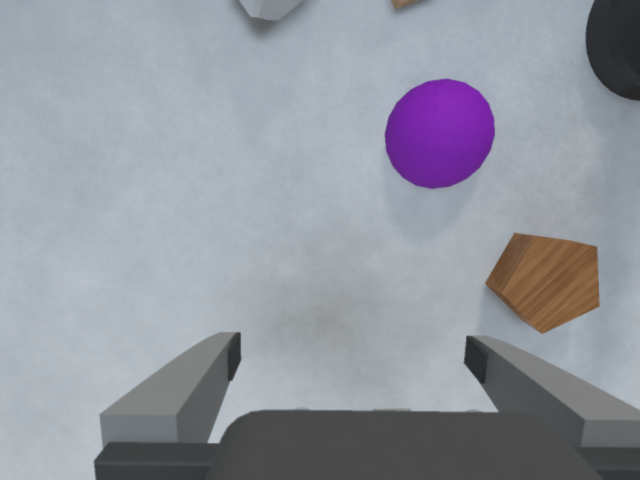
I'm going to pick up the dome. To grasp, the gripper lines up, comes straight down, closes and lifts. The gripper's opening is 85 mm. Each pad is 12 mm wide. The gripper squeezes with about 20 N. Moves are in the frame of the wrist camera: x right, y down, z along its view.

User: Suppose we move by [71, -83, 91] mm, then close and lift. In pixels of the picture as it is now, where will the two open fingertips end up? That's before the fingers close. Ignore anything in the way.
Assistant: [382, 173] and [513, 175]

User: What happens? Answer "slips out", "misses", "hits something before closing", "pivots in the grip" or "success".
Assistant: slips out

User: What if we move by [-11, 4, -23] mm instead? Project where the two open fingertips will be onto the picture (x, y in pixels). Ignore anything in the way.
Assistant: [187, 381] and [459, 384]

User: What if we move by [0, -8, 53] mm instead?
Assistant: [264, 299] and [422, 301]
